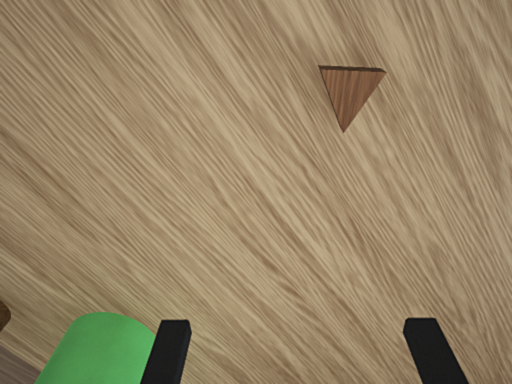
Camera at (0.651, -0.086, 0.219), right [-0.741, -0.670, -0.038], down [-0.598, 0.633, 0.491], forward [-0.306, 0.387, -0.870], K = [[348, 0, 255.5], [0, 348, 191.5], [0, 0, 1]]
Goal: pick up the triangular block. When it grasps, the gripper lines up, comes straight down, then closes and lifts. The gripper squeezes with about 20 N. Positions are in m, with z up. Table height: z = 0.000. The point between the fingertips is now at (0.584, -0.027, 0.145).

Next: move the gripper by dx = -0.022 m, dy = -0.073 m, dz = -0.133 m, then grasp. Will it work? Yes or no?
No

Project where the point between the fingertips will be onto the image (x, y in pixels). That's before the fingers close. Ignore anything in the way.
(398, 91)
